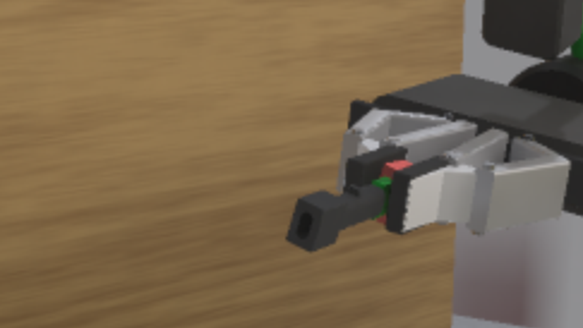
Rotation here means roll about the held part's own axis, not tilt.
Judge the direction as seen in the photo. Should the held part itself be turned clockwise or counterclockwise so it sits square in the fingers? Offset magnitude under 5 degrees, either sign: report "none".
Counterclockwise

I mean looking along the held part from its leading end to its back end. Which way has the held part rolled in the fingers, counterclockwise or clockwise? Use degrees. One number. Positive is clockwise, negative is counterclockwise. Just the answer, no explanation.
10

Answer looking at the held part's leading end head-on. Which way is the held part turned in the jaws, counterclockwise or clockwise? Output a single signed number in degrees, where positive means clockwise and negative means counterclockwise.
10
